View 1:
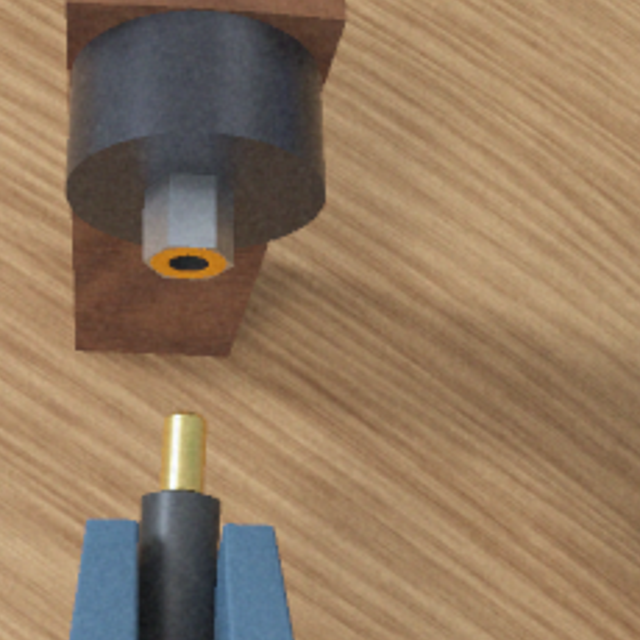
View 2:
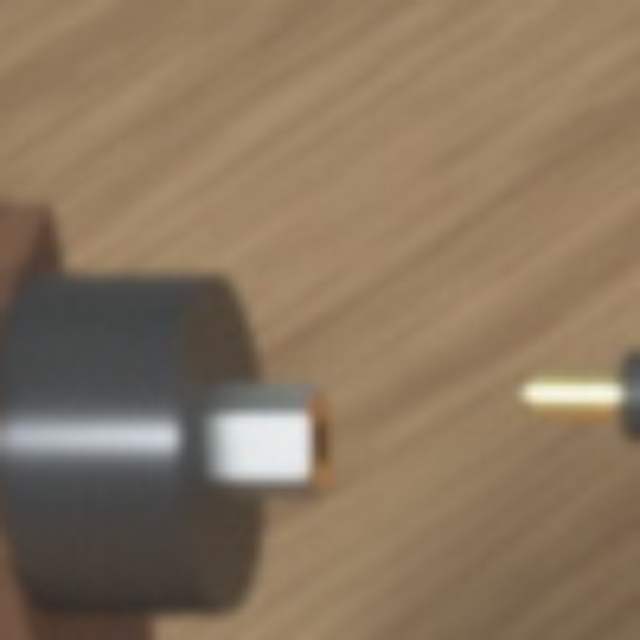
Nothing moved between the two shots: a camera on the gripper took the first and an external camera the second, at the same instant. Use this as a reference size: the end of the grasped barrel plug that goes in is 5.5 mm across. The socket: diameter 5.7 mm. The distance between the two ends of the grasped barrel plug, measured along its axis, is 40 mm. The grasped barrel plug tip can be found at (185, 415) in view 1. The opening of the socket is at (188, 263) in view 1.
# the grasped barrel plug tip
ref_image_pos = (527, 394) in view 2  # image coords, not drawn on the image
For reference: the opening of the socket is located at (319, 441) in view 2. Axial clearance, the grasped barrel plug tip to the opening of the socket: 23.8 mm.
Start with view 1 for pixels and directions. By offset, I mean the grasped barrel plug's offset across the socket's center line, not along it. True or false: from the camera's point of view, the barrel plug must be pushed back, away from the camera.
True
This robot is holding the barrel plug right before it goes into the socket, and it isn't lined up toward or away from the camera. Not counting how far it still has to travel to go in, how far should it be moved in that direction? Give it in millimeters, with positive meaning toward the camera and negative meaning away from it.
-6.6 mm
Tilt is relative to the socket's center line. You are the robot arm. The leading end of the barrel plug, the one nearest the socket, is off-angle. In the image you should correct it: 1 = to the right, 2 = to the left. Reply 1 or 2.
2
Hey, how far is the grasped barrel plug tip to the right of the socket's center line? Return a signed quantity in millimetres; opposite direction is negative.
0.0
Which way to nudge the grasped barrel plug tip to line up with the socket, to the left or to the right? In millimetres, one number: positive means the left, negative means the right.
0.0
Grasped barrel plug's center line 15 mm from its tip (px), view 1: (179, 532)
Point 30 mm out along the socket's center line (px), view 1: (184, 475)
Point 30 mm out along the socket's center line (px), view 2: (593, 442)
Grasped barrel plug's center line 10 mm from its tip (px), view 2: (619, 395)
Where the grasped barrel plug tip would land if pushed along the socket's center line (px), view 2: (308, 393)
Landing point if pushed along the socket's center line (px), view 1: (188, 243)
